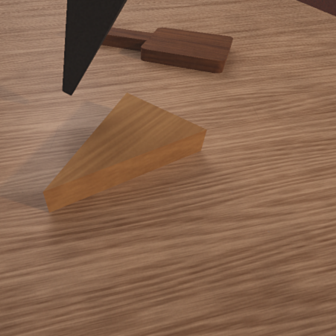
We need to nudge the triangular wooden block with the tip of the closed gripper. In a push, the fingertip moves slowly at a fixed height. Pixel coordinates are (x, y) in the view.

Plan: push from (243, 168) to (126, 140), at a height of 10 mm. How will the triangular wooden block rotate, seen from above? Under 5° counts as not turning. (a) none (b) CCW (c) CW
b
